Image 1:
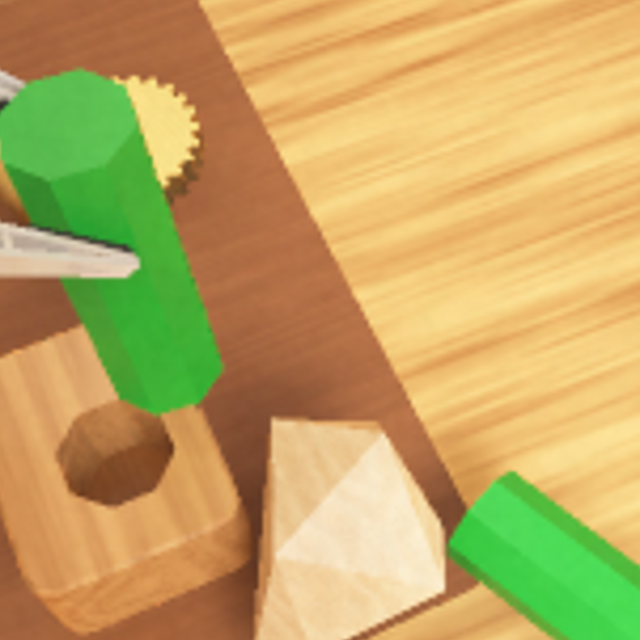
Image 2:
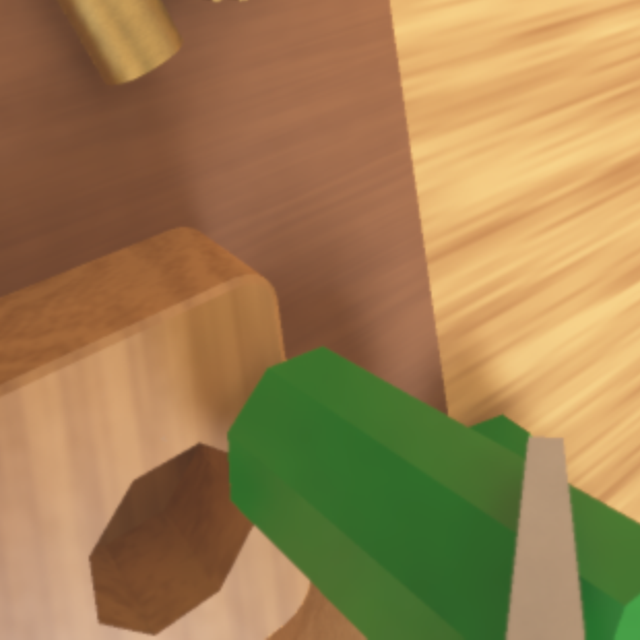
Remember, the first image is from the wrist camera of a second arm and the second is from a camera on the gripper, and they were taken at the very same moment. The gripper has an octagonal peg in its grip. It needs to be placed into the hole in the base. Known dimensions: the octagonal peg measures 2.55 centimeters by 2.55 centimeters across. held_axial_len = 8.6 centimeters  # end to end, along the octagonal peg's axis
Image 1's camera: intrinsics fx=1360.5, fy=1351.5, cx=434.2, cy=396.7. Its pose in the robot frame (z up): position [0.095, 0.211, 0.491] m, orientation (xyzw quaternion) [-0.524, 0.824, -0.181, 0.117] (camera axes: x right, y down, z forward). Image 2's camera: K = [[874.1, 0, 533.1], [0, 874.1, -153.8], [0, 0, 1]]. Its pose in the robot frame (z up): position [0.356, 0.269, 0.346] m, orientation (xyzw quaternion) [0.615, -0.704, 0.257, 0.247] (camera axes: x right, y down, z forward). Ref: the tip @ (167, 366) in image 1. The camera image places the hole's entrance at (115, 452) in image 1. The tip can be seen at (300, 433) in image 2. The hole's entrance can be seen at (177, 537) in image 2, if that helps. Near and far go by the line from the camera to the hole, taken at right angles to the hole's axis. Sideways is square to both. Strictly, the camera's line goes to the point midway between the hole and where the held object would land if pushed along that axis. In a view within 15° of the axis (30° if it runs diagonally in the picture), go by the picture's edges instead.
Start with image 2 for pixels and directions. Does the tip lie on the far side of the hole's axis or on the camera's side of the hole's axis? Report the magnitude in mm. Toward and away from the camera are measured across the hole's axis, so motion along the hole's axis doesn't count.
camera's side, 2.1 mm

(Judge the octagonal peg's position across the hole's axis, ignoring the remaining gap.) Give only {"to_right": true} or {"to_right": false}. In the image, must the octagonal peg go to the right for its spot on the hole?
{"to_right": false}

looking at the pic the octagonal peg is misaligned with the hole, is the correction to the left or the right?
to the left

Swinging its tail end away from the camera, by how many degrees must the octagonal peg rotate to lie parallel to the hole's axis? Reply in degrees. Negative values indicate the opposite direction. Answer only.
6

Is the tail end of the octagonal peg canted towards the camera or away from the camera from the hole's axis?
towards

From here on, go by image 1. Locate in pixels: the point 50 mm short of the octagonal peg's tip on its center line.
(114, 240)

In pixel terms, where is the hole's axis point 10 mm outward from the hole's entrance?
(106, 436)

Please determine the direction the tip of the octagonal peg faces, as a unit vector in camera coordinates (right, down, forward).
[0.05, 0.51, 0.86]

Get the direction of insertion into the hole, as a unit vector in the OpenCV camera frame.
[0.00, 0.42, 0.91]

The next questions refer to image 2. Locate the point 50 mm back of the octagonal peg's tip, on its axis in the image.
(467, 558)

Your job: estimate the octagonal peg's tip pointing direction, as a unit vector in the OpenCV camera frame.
[-0.64, 0.17, 0.75]

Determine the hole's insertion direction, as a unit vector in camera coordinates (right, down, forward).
[-0.66, 0.06, 0.75]

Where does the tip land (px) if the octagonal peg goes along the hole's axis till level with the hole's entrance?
(275, 410)

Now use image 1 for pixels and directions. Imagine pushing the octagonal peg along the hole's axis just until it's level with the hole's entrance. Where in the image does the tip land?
(174, 383)

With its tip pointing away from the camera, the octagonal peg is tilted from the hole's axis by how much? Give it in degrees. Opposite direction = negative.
-6

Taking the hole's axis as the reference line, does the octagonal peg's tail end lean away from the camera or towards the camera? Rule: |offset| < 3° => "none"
away
